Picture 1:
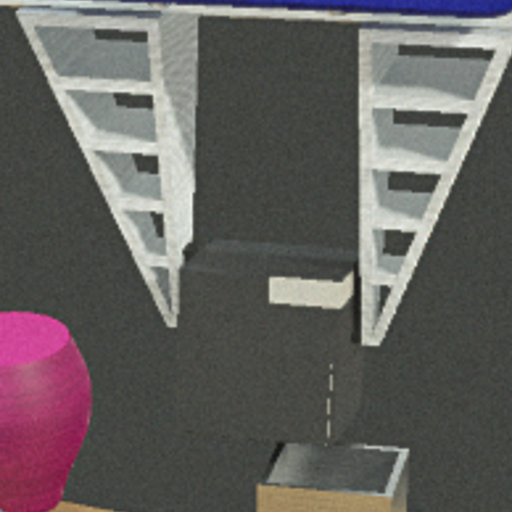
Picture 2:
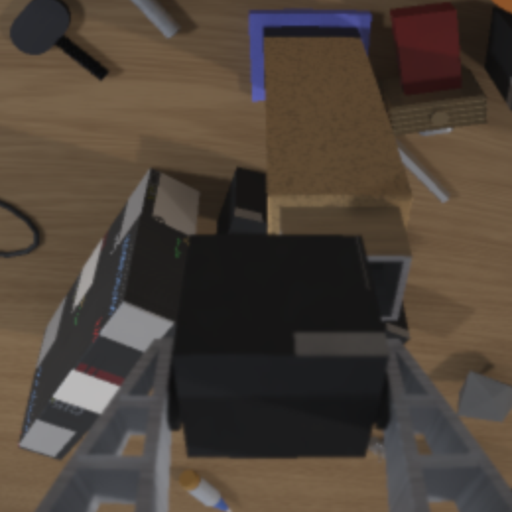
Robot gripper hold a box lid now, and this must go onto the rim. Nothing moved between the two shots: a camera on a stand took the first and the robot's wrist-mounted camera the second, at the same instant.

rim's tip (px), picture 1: [334, 466]
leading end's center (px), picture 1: [269, 420]
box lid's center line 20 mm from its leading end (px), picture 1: [273, 328]
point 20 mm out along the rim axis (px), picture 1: [336, 379]
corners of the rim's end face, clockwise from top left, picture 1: [280, 437], [409, 449], [391, 497], [257, 484]
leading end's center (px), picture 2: [274, 287]
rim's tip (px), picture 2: [344, 290]
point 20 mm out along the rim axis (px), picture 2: [352, 361]
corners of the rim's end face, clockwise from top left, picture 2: [282, 256], [412, 256], [397, 320], [281, 321]
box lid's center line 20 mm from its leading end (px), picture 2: [277, 353]
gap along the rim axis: 5.7 mm
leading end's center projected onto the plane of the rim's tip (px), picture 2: [274, 268]
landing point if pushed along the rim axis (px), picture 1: [269, 444]
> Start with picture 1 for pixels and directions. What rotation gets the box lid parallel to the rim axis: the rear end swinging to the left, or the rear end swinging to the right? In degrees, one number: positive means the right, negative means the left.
-2
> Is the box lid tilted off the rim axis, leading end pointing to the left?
yes
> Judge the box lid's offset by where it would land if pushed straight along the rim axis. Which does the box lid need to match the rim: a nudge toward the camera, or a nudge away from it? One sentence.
It needs a nudge toward the camera.
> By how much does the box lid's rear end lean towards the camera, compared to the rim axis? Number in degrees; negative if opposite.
-9
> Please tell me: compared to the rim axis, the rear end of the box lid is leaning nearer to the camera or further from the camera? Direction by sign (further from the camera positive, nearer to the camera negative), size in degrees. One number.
9
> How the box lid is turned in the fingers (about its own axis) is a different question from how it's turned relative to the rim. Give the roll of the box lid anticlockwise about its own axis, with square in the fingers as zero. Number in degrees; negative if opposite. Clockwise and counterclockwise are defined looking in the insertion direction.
0
